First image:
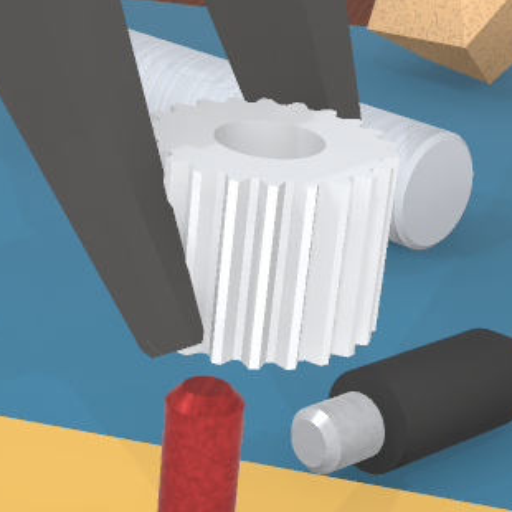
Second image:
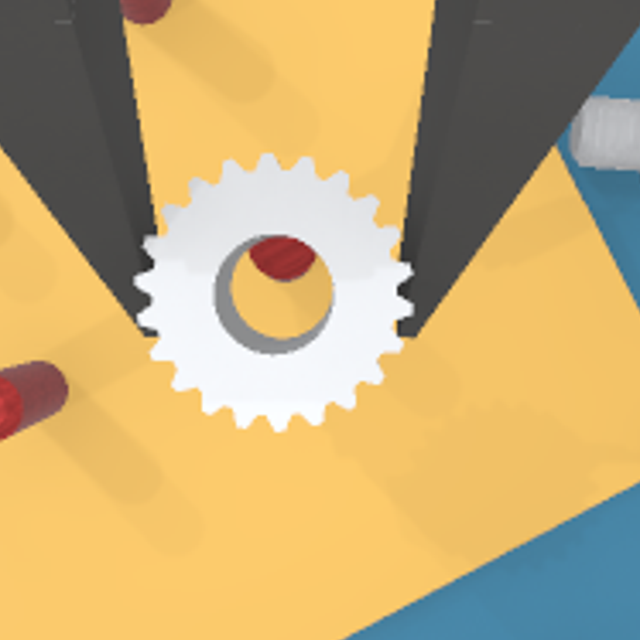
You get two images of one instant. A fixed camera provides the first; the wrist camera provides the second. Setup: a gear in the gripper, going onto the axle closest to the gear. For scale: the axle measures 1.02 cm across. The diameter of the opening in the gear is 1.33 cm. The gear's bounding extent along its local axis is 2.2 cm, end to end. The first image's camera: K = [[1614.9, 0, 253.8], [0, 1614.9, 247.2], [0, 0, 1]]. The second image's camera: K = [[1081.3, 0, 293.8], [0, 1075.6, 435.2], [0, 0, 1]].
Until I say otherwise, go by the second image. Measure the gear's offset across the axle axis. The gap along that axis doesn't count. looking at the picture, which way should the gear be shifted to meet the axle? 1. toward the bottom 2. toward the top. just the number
2

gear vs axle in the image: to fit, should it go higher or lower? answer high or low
high

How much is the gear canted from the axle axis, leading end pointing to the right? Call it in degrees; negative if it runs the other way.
+2

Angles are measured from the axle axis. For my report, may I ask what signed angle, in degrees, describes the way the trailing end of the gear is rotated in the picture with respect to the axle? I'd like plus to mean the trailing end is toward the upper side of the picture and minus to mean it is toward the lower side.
-3°

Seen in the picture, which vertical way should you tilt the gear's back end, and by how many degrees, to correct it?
Up, 3°
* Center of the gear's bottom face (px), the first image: (251, 311)
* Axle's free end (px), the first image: (206, 386)
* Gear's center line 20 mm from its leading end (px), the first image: (267, 158)
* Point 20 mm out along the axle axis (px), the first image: (218, 239)
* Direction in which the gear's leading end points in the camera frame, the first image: [-0.10, 0.92, 0.39]
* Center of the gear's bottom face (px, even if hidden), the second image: (282, 287)
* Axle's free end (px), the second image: (283, 243)
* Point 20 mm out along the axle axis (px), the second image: (281, 235)
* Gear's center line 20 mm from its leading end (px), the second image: (274, 294)
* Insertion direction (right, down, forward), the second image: [0.00, -0.13, 0.99]
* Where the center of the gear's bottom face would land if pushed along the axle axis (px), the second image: (282, 288)
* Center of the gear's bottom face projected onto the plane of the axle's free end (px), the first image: (243, 403)

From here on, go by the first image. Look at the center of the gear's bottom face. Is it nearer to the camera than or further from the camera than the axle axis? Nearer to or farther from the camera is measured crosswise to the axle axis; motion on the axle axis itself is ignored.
Nearer

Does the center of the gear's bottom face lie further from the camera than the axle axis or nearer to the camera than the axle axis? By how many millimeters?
Nearer, 4.2 mm

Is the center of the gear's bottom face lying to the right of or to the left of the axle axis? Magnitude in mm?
Right, 4.8 mm

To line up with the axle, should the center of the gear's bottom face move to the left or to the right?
Left
